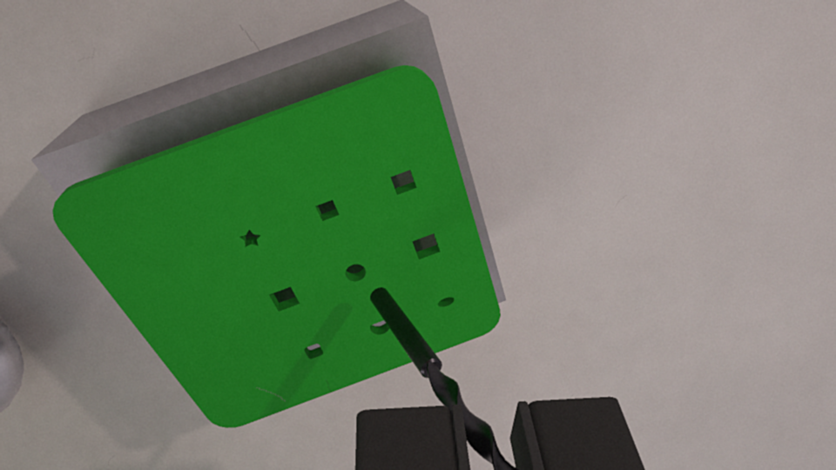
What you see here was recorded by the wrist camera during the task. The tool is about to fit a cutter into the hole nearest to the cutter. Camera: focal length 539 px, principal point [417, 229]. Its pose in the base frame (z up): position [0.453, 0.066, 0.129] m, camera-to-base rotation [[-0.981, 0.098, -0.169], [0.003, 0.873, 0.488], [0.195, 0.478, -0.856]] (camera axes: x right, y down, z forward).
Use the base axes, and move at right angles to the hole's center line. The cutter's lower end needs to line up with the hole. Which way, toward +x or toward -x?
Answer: +x

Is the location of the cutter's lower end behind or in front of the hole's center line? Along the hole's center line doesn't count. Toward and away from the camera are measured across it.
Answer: Behind

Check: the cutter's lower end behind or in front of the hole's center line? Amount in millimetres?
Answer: Behind, 1 mm

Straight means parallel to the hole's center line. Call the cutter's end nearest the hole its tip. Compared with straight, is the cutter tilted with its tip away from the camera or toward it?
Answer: It's tilted with its tip away from the camera.

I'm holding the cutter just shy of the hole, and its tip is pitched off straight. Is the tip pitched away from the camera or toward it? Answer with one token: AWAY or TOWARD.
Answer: AWAY

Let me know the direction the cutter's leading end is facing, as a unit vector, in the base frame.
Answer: [0.23, 0.05, -0.97]

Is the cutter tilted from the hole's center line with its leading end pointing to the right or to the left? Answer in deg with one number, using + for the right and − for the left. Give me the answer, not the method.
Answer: -13.7

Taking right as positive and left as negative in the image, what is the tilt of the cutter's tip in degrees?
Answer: -13.7°

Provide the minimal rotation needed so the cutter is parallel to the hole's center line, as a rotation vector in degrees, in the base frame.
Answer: [-3, 13, 0]

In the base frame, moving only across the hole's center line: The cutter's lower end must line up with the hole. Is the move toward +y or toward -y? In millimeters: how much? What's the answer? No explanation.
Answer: -y, 1 mm

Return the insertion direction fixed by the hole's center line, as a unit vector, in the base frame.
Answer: [0.00, 0.00, -1.00]

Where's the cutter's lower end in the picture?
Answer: [378, 294]

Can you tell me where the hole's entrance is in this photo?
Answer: [355, 272]

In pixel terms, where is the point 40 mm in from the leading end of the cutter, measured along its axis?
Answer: [482, 439]

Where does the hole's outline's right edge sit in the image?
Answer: [365, 270]

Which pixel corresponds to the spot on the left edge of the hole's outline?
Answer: [345, 274]

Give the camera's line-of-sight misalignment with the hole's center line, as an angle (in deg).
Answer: 33.7°

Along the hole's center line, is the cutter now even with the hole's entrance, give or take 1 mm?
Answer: No

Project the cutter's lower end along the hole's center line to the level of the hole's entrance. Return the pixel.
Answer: [373, 274]

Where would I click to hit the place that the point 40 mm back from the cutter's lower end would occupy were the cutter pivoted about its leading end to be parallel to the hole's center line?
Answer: [418, 468]
